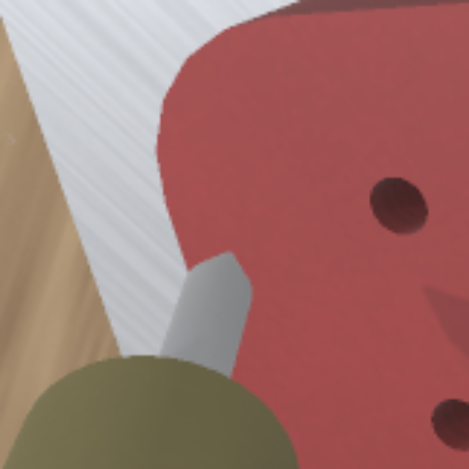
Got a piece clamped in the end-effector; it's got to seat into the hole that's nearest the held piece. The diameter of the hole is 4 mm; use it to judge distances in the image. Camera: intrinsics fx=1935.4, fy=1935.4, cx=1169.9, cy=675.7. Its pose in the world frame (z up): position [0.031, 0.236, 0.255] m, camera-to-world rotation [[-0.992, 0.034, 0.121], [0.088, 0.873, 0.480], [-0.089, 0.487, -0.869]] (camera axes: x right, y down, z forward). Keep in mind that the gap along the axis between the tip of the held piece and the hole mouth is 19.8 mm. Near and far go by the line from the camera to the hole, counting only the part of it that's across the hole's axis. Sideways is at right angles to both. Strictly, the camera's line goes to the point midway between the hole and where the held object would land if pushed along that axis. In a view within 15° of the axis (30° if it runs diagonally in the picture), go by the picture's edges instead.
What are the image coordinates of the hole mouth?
(398, 206)

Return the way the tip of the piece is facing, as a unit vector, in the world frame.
[0.35, -0.11, -0.93]

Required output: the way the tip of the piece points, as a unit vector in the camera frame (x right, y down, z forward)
[-0.28, -0.54, 0.80]

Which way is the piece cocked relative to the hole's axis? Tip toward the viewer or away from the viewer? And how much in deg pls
Away, 17 degrees

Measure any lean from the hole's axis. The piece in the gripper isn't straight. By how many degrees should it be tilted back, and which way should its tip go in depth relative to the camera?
17°, tip toward the camera

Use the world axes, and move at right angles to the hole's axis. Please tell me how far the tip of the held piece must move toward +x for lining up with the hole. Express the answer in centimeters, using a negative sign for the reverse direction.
-0.07

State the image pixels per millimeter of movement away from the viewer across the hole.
12.9

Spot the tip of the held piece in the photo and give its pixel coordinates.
(229, 256)

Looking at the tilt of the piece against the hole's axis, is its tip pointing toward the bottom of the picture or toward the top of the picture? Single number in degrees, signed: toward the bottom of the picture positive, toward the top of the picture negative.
-14

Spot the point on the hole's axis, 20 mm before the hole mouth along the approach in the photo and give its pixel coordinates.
(252, 299)

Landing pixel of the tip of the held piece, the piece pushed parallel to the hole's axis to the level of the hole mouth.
(378, 169)

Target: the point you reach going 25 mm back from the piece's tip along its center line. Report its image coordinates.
(171, 442)

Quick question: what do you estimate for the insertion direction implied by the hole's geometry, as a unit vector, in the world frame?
[0.00, 0.00, -1.00]

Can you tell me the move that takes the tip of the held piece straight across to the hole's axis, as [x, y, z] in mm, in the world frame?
[-0.7, 2.6, 0.0]

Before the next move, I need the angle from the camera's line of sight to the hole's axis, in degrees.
30 degrees

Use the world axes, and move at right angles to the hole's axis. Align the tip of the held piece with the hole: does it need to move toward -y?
No
